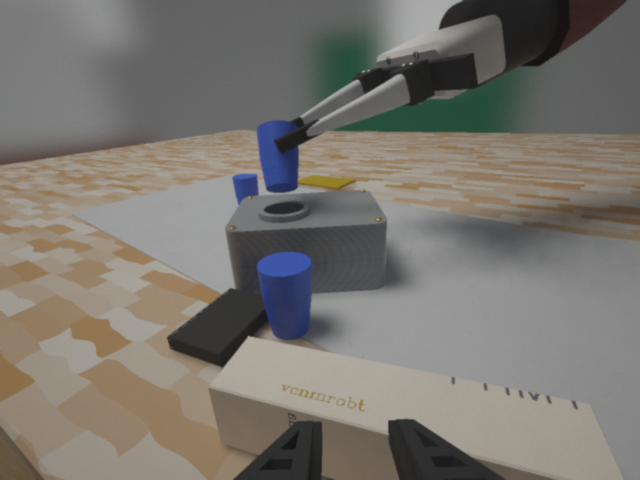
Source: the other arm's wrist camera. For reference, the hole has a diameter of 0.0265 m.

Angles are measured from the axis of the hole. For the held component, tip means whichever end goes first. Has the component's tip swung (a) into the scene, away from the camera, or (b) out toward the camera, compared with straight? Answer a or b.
b

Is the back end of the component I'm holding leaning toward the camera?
No.
